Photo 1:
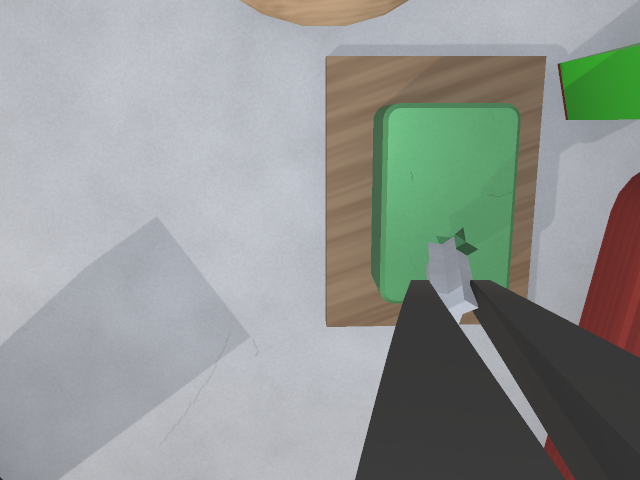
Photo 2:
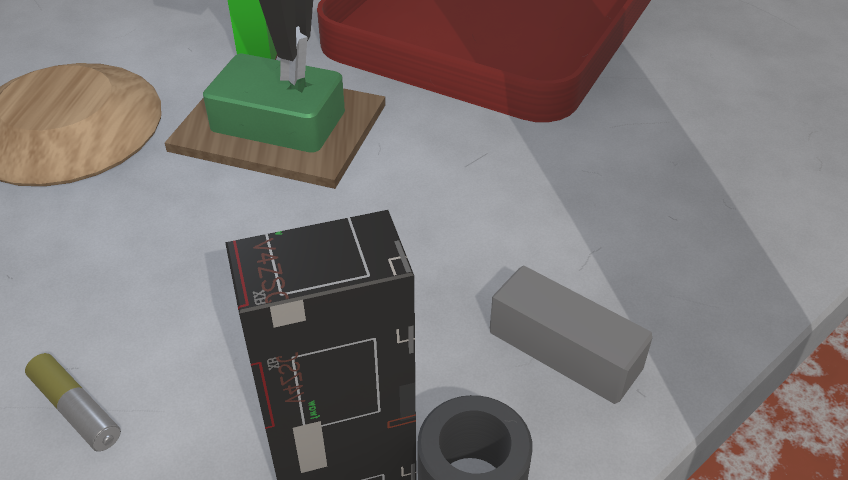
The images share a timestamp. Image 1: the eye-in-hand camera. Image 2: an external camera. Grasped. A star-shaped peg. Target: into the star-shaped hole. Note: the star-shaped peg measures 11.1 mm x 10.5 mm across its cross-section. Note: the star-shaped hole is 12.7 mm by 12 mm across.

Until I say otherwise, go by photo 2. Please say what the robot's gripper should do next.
Tilt the star-shaped peg's rear end 6° left and 16° away from the camera, pivoting on its tip. Shift the star-shaped peg 0.3 cm right and 0.4 cm away from the camera. Then slide it straight in.
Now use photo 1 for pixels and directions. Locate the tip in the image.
(445, 254)
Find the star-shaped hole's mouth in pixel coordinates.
(454, 249)
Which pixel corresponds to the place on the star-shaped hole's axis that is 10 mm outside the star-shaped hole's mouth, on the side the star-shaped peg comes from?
(465, 258)
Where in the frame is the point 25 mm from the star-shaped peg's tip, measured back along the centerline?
(451, 304)
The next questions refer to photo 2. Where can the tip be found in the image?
(291, 75)
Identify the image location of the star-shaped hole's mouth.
(298, 84)
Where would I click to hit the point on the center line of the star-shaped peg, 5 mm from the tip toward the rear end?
(292, 68)
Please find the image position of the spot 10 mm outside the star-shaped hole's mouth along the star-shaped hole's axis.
(296, 66)
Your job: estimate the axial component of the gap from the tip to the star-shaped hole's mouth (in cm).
0.8 cm
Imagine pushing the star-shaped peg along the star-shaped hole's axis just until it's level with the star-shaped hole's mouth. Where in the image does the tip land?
(293, 90)
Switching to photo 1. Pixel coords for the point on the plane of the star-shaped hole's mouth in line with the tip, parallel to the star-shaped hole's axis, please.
(437, 248)
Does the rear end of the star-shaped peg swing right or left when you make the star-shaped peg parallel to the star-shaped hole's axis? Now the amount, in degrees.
Right, 11°
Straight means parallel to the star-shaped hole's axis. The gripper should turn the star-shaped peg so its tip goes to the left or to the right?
So the tip goes to the left.
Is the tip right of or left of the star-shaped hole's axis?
Left
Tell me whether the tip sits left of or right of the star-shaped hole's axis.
Left
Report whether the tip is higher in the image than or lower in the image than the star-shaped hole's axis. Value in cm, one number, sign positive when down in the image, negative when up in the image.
0.0
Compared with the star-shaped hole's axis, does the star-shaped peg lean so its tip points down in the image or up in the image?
Up
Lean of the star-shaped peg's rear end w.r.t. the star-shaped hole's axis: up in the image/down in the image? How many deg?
Down, 13°
